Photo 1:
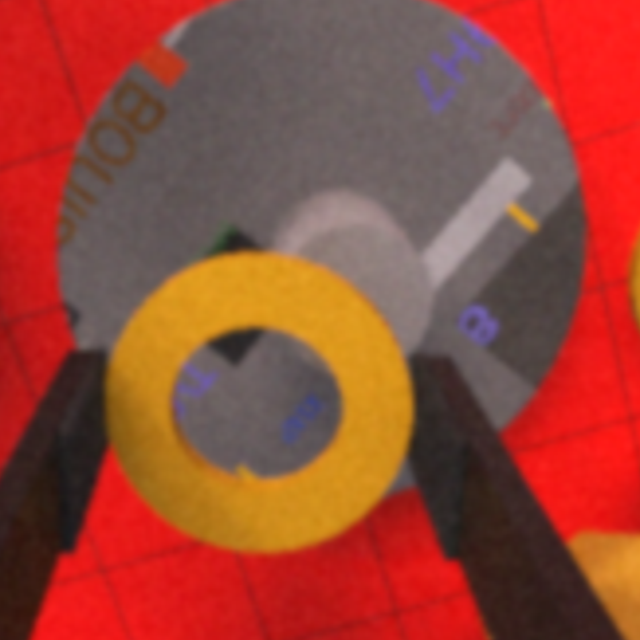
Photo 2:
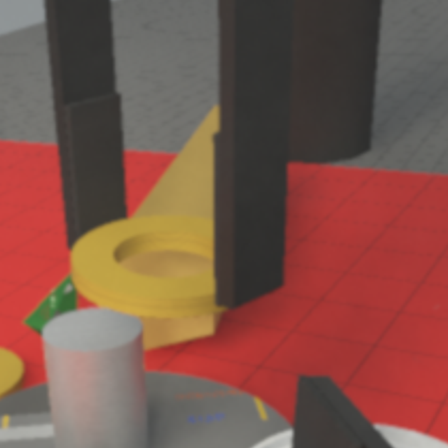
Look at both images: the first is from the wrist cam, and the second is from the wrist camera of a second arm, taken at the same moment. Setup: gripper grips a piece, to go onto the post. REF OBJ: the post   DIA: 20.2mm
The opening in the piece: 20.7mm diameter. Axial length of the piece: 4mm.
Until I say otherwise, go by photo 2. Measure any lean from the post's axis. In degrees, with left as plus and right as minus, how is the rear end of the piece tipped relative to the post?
-2.6°
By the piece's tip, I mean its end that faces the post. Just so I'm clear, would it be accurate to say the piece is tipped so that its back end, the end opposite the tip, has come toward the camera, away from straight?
Yes
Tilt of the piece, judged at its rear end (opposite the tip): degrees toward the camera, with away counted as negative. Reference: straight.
4.2°
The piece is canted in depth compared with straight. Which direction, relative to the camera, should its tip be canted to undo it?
Toward the camera
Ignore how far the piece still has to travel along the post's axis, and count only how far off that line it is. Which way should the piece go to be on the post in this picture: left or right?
left
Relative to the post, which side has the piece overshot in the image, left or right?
Right
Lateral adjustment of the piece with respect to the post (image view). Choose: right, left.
Left
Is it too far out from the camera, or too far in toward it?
Too far in toward the camera, 3.2 mm.
